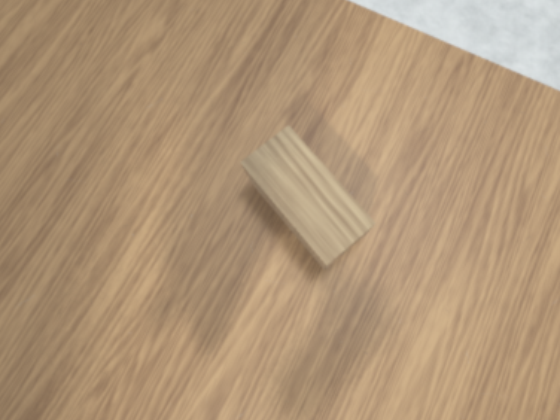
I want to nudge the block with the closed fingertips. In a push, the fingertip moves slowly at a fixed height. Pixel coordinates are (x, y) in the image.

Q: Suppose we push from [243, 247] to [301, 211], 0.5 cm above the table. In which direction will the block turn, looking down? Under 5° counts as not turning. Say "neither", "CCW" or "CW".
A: neither
